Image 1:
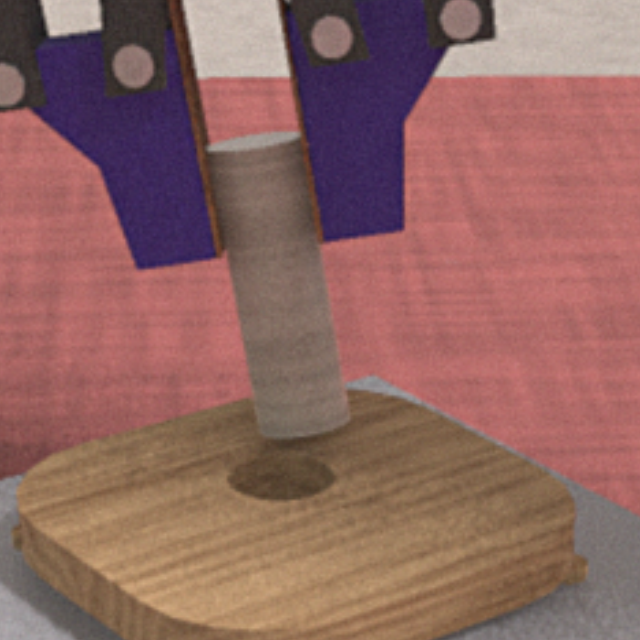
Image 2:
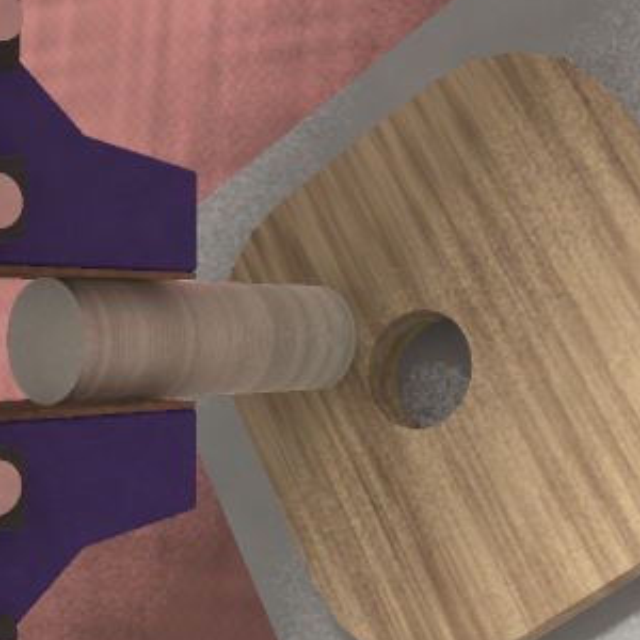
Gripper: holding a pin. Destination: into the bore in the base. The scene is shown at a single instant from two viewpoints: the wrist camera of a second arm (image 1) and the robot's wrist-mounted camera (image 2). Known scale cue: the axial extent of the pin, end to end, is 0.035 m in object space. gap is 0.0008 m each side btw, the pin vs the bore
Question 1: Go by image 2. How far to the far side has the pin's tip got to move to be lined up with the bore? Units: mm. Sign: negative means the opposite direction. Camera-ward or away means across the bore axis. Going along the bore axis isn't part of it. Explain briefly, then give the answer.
Image 2: tip at x=317, y=337, bore at x=418, y=369
Image 1: tip at x=304, y=424, bore at x=281, y=477
Let g be the gap along the axis, d the offset away from image 2's camera, and s the offset downward in image 2
s ≈ -0.9 mm
In image 2 it looks 12.0 mm out along the axis: 0.52 g + 0.85 d + 0.01 s = 12.0
In image 1 it looks 6.7 mm out along the axis: 0.91 g + 0.41 d + 0.08 s = 6.7
Solving: g = 1.5 mm, d = 13.2 mm
Answer: -13.2
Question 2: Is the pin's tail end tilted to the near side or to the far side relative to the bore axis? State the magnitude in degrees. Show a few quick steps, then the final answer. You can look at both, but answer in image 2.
If it were straight, the pin would be seen about 36° from end-on
It's seen about 44° from end-on
Its tail end leans 44 - 36 = 8° to the far side, so its tip points to the near side
Answer: 8° to the far side
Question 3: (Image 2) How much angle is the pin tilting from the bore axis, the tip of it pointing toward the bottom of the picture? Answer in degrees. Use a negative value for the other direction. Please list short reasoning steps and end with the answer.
Tip at x=317, y=337
30 mm back along its center line: x=91, y=340
If it were straight, that would be at x=129, y=293
The difference has a component of 54.9 px toward the bottom of the picture
At about 10.69 px/mm, that's 54.9 / 10.69 = 5.1 mm
Its tail end leans asin(5.1 / 30) = 10° that way, so its tip points toward the top of the picture
Answer: -10
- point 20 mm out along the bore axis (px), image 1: x=275, y=321
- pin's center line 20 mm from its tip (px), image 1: x=276, y=266
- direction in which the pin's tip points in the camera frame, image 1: [0.13, 0.89, 0.44]
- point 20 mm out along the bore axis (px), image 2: x=313, y=345
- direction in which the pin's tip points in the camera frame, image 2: [0.55, 0.00, 0.83]
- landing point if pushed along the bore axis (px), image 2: x=324, y=339
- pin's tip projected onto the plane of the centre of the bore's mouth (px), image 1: x=305, y=434
